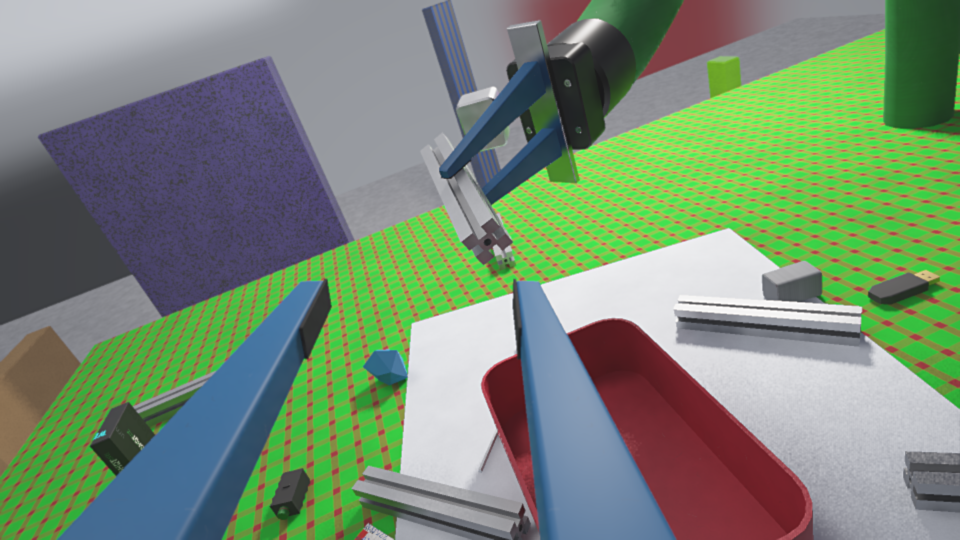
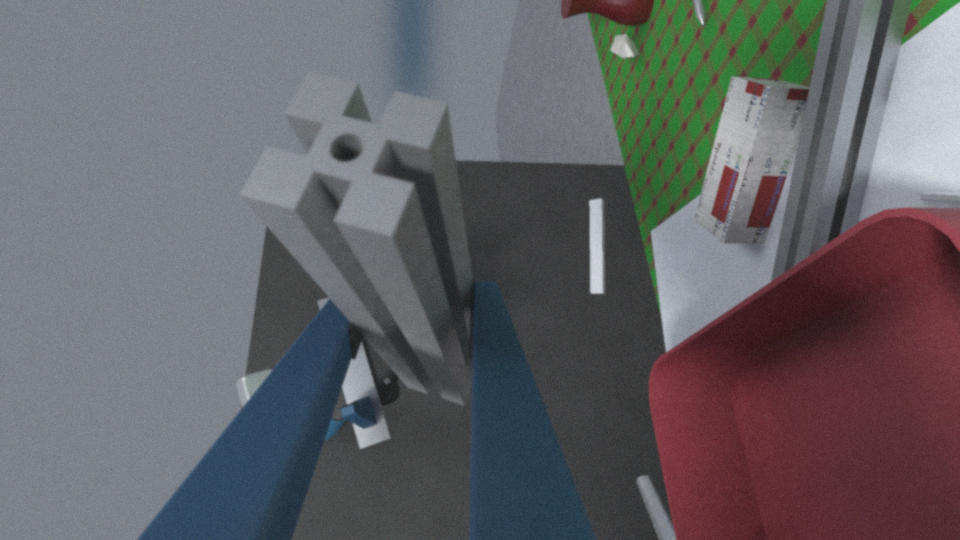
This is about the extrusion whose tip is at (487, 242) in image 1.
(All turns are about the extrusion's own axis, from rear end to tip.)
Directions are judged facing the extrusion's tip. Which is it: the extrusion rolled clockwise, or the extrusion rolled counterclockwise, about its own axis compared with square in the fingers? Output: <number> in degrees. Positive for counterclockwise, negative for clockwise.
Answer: 18
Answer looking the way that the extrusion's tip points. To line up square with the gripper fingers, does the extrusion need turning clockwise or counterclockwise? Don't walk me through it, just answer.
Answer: Counterclockwise
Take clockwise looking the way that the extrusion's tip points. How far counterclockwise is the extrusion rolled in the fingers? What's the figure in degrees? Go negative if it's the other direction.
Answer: -18
